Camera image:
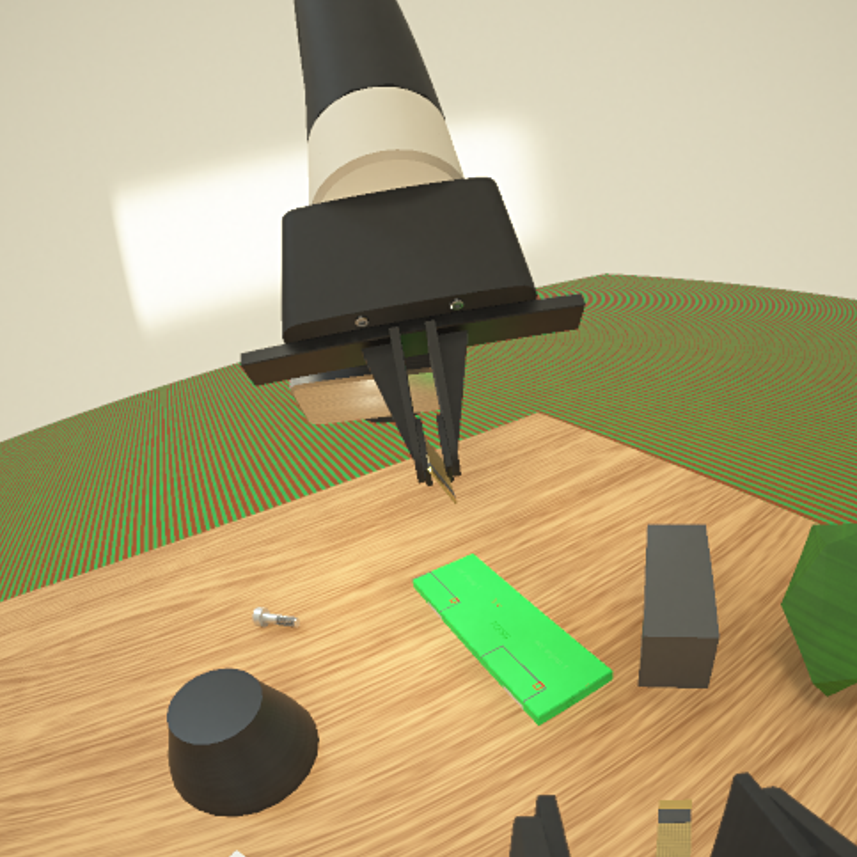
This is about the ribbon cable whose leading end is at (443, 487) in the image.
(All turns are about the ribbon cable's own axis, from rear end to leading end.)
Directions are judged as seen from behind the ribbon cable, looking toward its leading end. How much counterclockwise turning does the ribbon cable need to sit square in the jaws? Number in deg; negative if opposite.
28

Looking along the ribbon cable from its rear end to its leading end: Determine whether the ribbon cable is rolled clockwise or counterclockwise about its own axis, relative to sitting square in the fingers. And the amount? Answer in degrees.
28 degrees clockwise
